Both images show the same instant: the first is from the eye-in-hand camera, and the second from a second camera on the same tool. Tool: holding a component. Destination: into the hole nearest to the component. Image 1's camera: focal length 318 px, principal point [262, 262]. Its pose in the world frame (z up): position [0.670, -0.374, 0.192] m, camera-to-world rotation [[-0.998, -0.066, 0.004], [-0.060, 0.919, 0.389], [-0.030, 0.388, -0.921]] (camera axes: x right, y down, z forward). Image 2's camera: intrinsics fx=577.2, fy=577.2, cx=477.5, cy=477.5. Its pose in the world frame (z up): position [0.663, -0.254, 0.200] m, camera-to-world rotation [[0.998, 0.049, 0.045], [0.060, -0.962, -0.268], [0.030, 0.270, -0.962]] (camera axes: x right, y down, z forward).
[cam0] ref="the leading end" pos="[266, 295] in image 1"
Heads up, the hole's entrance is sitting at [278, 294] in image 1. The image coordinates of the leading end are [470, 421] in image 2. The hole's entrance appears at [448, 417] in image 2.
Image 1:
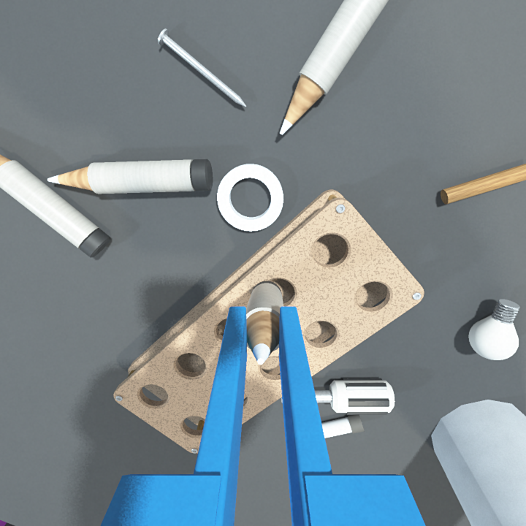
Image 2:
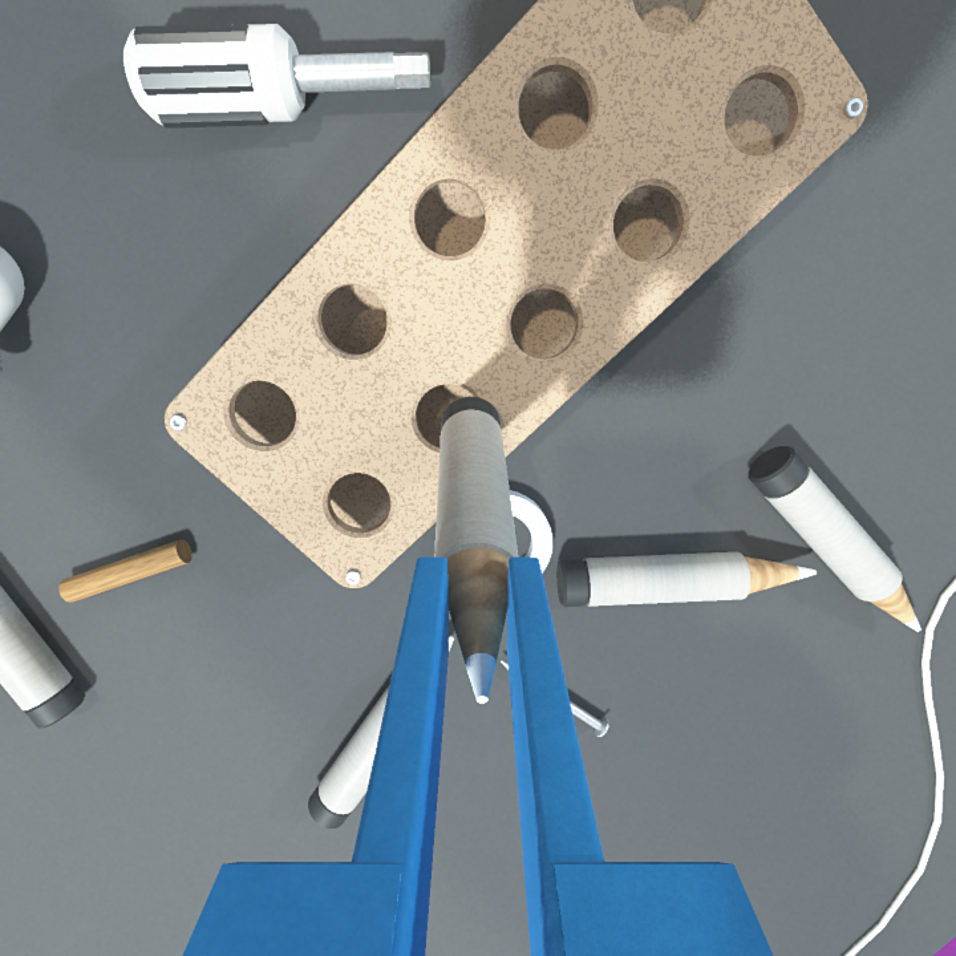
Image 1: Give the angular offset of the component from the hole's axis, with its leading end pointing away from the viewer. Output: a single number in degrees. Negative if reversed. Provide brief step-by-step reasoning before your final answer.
If it were straight, the component would be seen about 29° from end-on
It's seen about 11° from end-on
Its rear end leans 29 - 11 = 18° toward the viewer, so its leading end points away from the viewer
Answer: 18
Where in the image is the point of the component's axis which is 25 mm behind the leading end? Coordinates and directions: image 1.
[265, 305]
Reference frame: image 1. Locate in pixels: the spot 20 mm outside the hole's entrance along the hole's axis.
[278, 312]
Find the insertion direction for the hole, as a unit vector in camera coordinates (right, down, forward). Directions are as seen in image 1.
[0.03, -0.39, 0.92]
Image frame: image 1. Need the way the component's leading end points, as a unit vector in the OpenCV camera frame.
[0.03, -0.09, 1.00]
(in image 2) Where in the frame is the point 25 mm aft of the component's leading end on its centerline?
[472, 466]
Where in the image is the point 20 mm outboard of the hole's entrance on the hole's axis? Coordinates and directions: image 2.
[446, 430]
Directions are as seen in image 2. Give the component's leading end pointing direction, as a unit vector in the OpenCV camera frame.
[-0.03, -0.55, 0.84]
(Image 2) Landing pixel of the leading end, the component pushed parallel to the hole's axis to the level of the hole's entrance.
[470, 420]
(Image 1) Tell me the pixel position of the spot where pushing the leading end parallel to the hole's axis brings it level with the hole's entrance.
[266, 293]
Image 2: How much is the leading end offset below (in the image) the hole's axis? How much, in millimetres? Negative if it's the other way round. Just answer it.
0.9
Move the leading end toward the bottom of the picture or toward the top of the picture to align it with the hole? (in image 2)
Up
